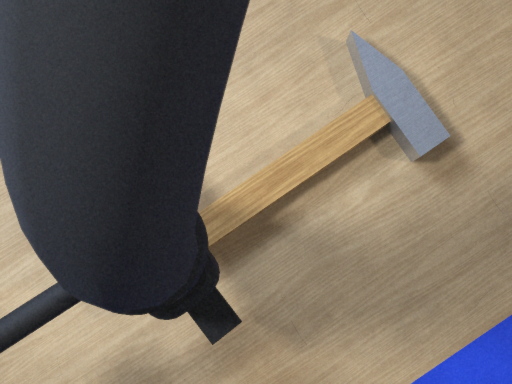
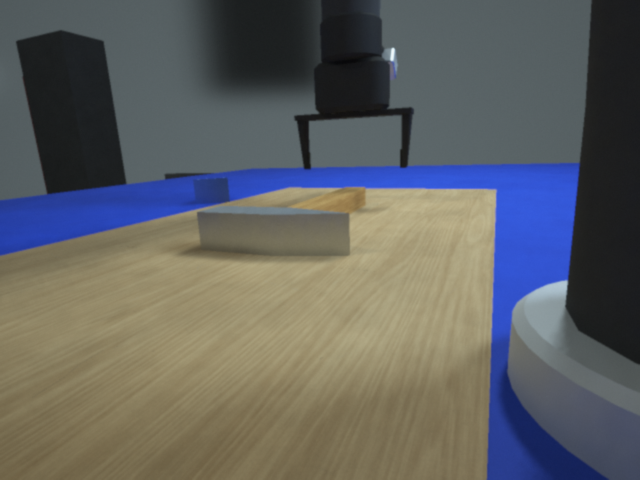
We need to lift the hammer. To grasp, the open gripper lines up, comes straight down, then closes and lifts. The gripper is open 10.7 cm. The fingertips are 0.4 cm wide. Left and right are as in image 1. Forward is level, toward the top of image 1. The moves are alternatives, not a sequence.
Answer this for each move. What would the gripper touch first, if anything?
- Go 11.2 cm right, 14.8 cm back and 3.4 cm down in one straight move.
The wedge
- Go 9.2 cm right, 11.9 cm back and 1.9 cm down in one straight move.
The wedge
